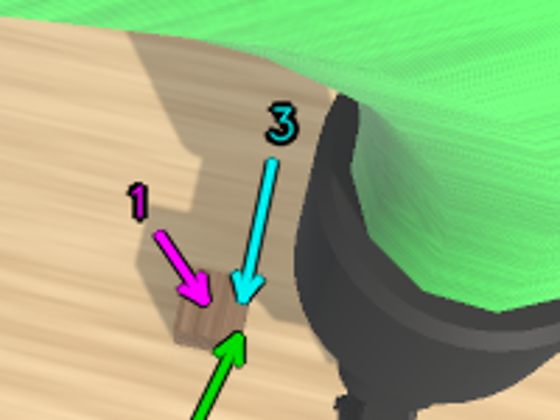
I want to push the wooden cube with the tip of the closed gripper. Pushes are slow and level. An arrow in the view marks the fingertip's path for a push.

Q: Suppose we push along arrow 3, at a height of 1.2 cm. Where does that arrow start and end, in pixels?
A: From (272, 162) to (243, 298)

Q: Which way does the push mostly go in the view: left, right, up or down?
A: down

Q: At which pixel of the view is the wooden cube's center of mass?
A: (213, 312)

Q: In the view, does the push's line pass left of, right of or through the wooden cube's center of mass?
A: Right of it

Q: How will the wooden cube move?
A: It slides, and turns clockwise by about 20° (seen from above).
